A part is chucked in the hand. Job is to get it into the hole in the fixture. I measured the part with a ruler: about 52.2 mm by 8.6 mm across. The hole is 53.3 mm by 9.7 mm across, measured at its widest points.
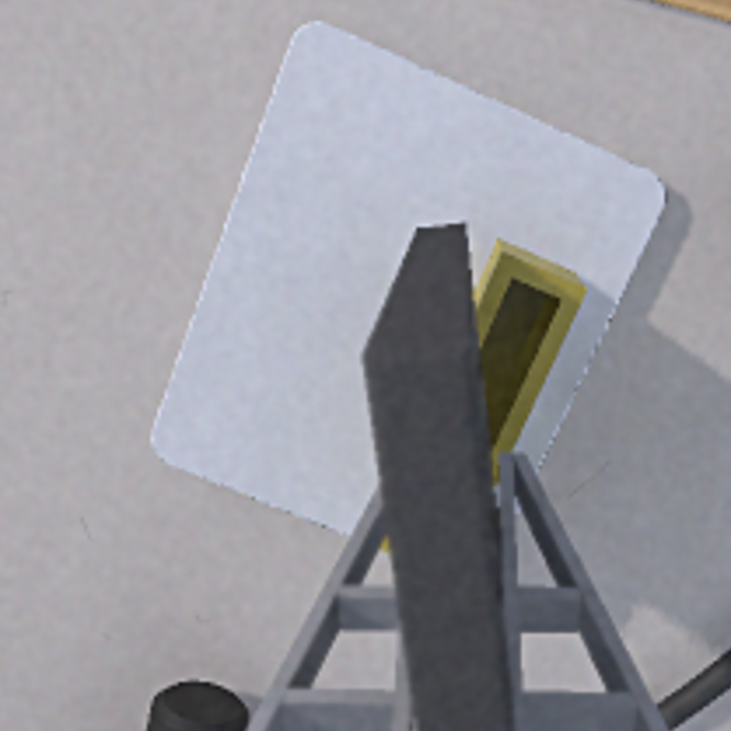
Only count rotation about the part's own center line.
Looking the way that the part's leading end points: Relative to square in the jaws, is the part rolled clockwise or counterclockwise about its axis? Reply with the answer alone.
Counterclockwise

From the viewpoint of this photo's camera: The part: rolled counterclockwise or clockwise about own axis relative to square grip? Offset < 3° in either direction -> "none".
Counterclockwise
